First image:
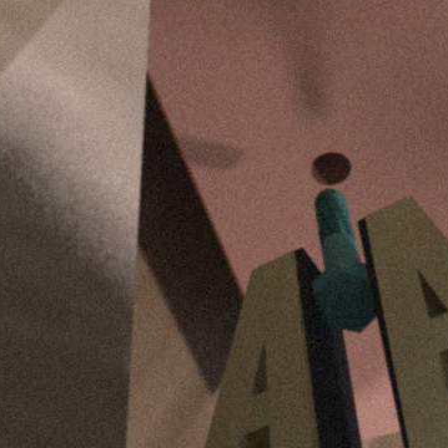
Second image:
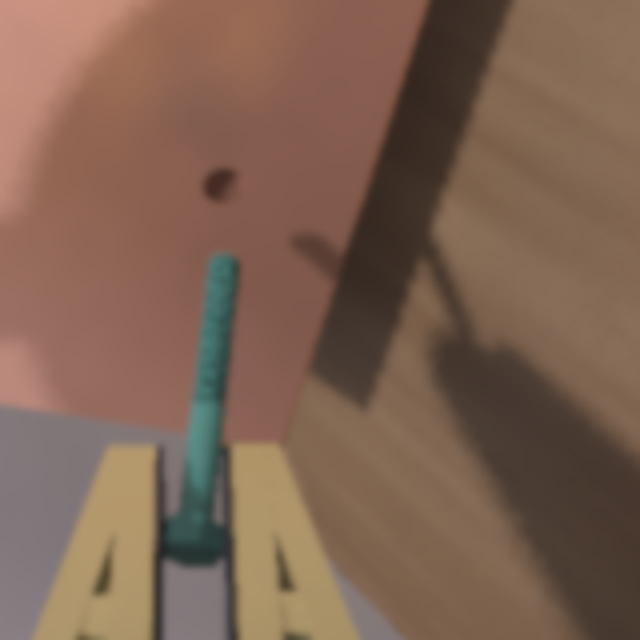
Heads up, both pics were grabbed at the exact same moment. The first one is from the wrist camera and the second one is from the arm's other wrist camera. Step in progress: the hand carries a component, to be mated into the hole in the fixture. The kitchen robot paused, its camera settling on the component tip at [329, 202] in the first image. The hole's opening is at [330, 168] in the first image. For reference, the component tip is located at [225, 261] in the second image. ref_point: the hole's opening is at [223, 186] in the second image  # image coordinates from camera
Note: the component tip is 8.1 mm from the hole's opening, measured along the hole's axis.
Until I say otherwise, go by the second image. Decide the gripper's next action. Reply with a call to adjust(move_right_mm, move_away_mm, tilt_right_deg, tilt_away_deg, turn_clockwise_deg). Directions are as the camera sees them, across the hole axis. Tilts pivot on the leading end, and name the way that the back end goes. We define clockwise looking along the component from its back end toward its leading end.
adjust(0.1, -2.1, 8, -20, 0)

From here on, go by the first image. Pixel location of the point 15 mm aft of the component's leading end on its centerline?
[340, 254]

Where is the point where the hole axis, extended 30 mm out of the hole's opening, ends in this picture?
[372, 389]

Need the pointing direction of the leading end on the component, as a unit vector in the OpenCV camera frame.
[0.05, -0.24, 0.97]

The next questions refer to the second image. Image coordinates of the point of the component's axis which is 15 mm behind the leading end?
[206, 425]

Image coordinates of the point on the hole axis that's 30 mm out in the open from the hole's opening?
[234, 435]

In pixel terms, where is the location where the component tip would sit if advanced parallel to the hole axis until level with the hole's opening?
[222, 204]

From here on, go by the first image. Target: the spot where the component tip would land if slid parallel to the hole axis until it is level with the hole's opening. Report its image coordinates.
[321, 154]
